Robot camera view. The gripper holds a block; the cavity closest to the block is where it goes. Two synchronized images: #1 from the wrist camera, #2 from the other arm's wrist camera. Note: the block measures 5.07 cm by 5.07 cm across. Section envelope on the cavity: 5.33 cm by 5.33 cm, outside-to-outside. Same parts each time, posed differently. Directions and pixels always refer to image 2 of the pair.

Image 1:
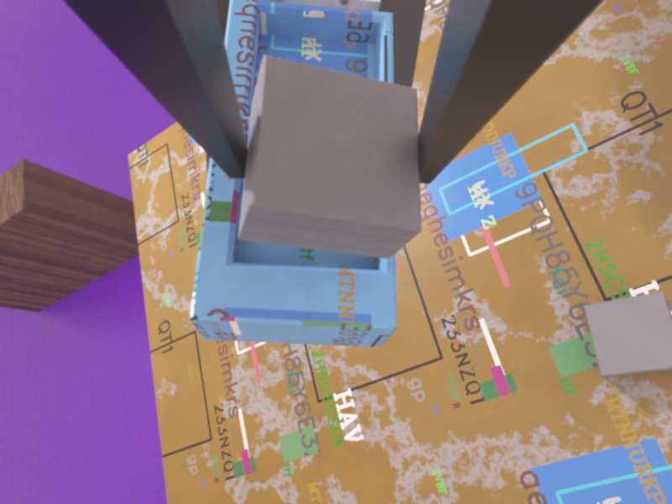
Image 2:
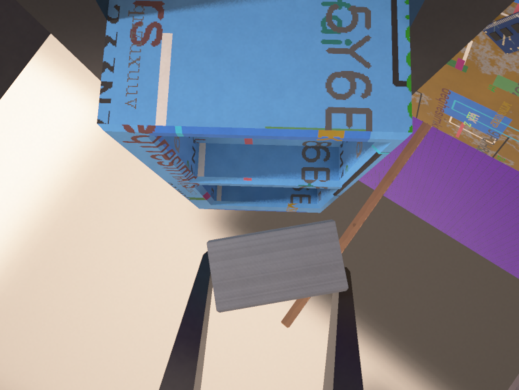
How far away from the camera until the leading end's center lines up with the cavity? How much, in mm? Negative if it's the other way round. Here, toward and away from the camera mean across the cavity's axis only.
-1.7
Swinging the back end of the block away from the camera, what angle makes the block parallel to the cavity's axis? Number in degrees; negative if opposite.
0.0
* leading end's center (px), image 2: (269, 234)

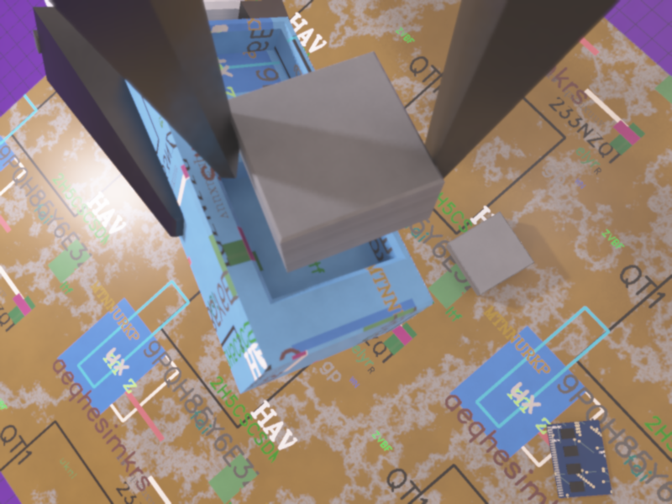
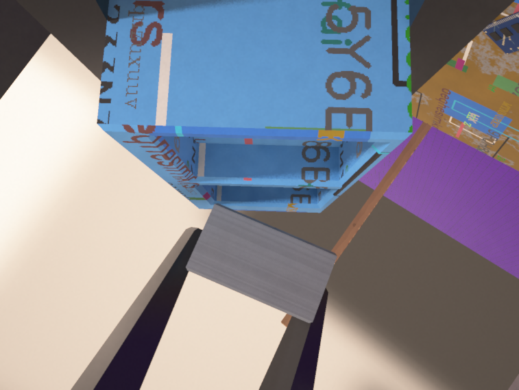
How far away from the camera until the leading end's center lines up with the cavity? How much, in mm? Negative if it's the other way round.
1.5
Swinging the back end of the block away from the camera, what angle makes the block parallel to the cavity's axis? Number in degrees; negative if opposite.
4.1
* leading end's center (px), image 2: (271, 234)

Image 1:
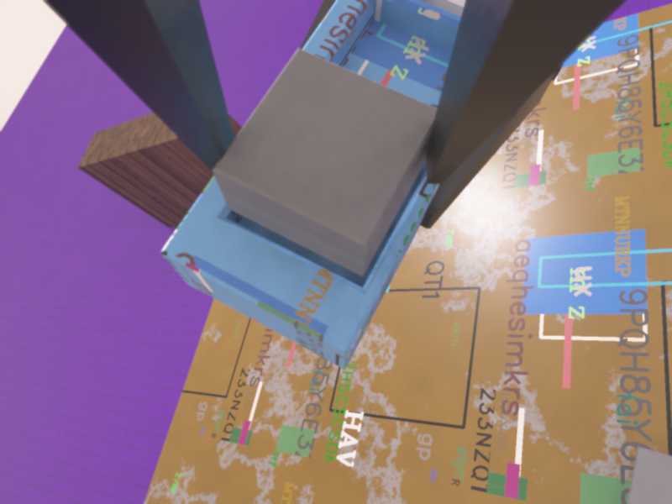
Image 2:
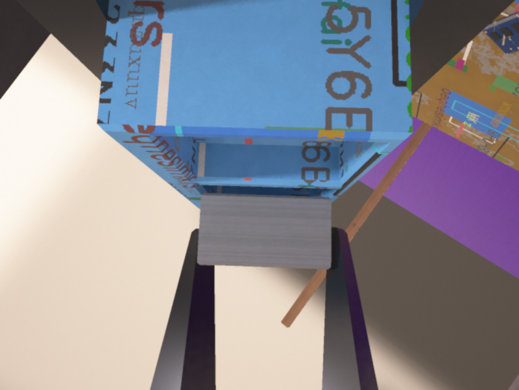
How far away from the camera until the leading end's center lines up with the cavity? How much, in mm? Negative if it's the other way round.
0.4
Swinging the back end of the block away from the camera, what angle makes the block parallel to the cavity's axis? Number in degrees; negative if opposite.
0.1
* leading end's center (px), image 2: (265, 204)

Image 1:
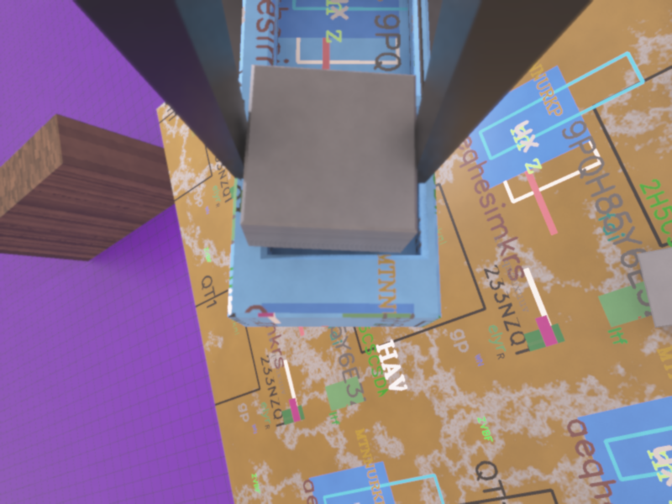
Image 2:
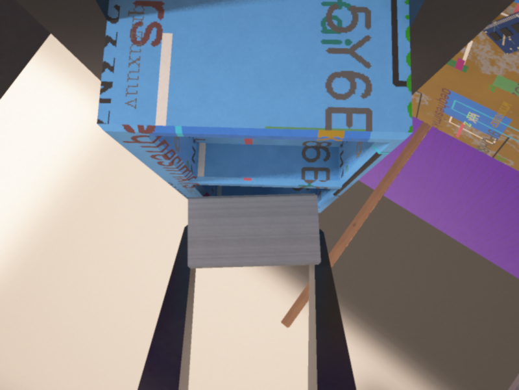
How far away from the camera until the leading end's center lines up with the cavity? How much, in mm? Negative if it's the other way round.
-0.8
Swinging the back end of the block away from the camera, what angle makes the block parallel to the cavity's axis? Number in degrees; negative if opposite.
0.2
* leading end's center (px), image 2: (252, 204)
